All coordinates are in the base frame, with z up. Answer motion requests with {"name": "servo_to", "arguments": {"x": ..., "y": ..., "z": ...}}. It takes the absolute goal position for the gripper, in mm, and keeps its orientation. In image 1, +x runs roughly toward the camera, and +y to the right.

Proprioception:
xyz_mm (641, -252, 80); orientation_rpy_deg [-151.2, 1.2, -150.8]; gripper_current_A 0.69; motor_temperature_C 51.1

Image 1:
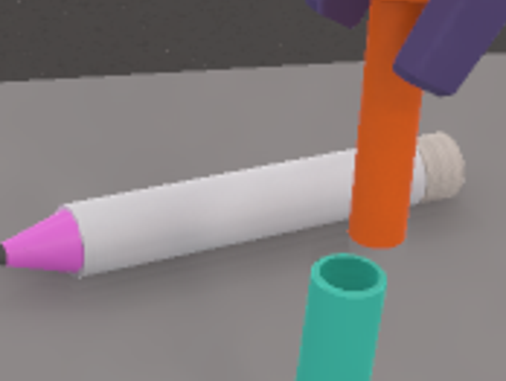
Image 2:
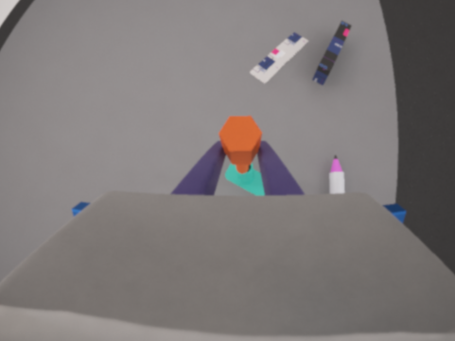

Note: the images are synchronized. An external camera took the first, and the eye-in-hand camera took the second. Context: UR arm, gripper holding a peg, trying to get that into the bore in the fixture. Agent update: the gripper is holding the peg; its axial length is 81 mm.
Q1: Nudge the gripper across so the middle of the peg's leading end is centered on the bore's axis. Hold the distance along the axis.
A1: {"name": "servo_to", "arguments": {"x": 640, "y": -256, "z": 80}}
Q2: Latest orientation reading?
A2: [-151.2, 1.2, -150.8]
